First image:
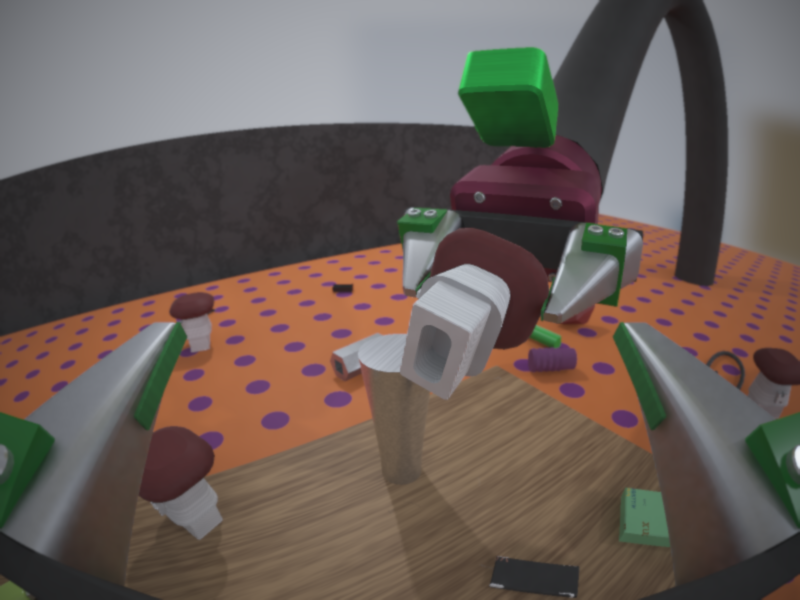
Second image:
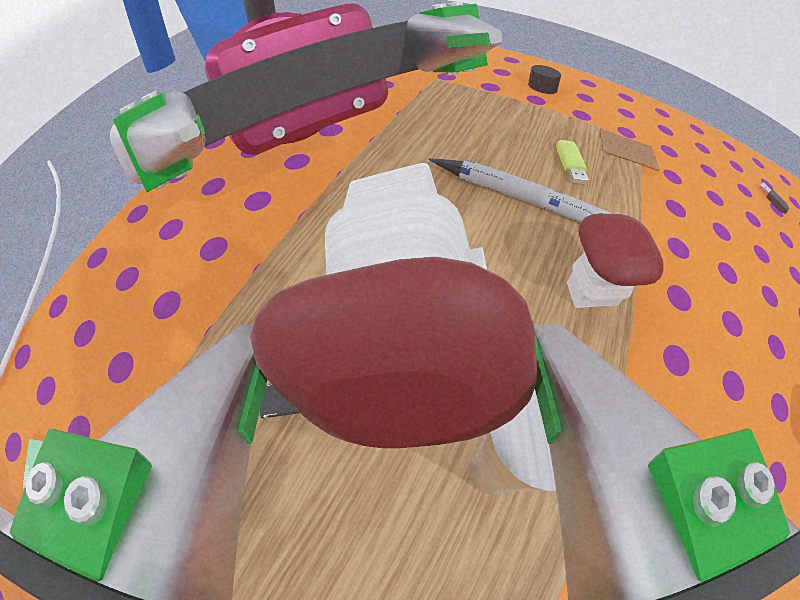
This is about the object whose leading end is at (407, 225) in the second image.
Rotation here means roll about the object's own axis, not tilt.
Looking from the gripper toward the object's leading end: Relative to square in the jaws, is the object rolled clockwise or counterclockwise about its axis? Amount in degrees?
counterclockwise, 17.3 deg

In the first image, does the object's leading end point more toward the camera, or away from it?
toward

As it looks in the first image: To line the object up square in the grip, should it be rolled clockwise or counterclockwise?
counterclockwise

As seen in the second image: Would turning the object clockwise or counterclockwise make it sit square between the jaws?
clockwise
